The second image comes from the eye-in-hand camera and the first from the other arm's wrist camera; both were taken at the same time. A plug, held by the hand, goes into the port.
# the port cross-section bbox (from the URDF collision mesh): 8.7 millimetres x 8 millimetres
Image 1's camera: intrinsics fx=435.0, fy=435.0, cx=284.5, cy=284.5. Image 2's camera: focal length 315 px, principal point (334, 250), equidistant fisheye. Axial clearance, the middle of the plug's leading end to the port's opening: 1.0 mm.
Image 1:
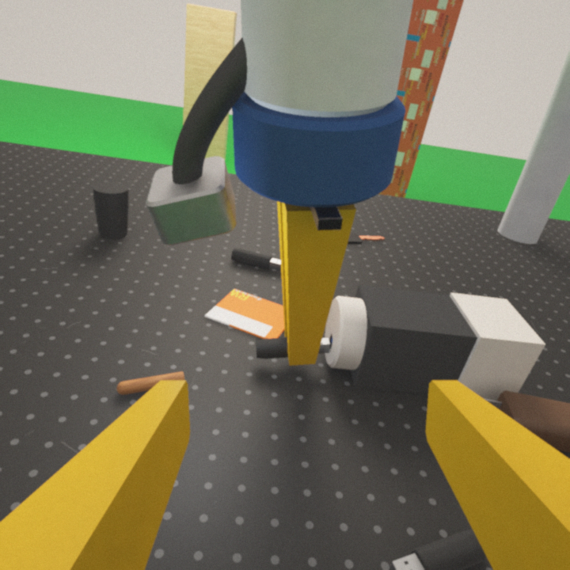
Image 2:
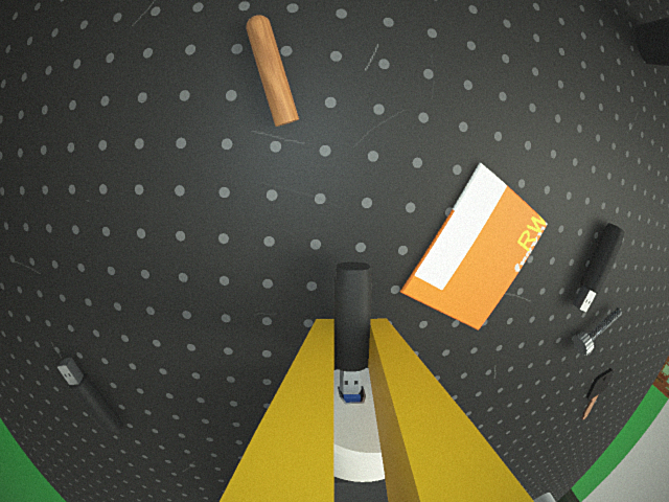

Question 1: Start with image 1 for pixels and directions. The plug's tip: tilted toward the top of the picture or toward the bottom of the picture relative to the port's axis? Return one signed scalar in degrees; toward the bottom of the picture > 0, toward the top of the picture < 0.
-9

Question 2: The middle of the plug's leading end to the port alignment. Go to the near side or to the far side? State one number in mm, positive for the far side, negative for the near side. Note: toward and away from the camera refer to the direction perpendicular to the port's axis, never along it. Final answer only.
-1.0

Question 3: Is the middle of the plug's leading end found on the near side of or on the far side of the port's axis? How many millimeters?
1.0 mm to the far side

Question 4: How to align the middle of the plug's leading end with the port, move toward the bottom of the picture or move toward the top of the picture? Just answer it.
up

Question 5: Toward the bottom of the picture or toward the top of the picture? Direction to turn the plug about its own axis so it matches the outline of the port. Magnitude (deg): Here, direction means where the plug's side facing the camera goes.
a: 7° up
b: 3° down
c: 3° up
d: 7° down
a

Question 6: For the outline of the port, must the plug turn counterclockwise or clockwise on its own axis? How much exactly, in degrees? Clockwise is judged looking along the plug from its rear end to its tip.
7° counterclockwise
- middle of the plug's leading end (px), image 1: (328, 344)
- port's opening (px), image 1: (330, 341)
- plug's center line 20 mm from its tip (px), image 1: (299, 346)
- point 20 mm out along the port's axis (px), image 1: (301, 338)
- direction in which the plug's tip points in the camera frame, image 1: [0.99, -0.05, 0.11]
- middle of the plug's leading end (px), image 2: (350, 388)
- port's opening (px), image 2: (352, 394)
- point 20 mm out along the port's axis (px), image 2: (360, 354)
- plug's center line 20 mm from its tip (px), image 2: (351, 344)
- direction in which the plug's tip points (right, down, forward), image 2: [0.00, 0.98, 0.21]
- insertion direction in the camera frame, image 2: [-0.11, 0.94, 0.32]
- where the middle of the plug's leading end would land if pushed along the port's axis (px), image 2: (350, 390)
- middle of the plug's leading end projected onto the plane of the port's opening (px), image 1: (330, 344)
